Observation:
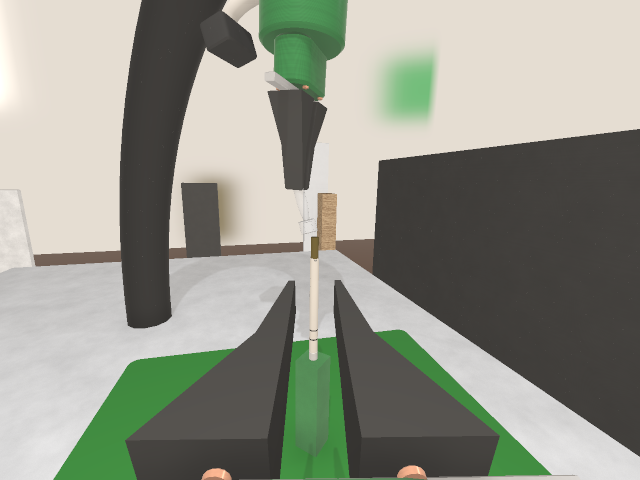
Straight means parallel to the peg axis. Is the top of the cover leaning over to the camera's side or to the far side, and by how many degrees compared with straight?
To the far side, 13 degrees.
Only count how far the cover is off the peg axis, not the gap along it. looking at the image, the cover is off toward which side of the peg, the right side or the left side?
the left side
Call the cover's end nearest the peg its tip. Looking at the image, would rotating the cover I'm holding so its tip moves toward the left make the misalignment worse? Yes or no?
No
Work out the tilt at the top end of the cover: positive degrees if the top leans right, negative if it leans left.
-15°
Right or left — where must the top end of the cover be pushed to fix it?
It must be pushed to the right.
